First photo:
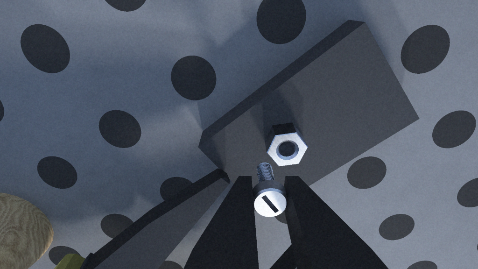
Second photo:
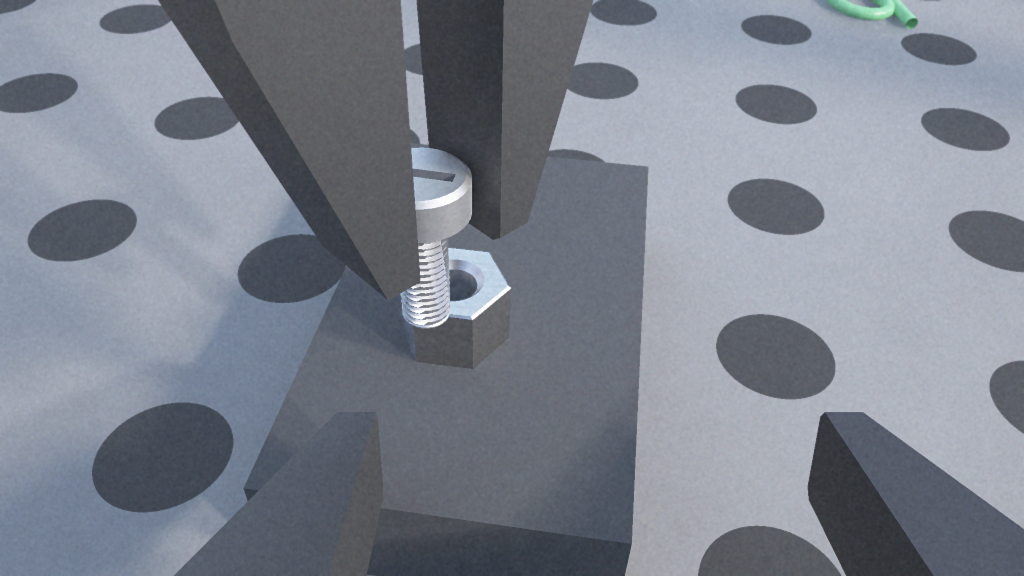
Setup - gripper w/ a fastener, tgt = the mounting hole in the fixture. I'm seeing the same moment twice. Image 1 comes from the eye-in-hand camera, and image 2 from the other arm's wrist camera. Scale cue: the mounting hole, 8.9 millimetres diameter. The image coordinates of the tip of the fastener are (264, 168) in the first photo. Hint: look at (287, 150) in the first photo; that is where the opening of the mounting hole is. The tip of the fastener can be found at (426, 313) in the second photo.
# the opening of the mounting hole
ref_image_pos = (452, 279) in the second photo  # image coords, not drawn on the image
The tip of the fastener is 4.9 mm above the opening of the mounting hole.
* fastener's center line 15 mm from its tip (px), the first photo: (267, 186)
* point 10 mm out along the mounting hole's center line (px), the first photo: (290, 160)
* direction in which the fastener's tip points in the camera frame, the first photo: [-0.01, -0.43, 0.90]
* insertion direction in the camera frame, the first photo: [0.00, -0.43, 0.90]
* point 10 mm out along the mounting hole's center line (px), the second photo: (451, 236)
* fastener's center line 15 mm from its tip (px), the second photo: (422, 241)
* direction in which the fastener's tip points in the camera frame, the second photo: [-0.03, 0.75, 0.67]
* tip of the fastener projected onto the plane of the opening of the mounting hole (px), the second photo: (427, 333)
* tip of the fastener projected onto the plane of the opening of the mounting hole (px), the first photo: (263, 163)
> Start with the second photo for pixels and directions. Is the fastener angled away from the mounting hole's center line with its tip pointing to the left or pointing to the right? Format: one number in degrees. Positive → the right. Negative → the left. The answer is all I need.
-0.5
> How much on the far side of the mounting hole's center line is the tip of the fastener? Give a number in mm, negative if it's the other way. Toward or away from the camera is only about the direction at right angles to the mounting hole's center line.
-14
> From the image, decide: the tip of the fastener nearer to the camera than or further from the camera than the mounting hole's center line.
nearer
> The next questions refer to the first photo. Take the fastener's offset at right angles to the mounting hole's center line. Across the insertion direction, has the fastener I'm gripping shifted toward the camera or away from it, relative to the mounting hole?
It has shifted away from the camera.
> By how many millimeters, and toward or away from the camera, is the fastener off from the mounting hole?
5 mm away from the camera.
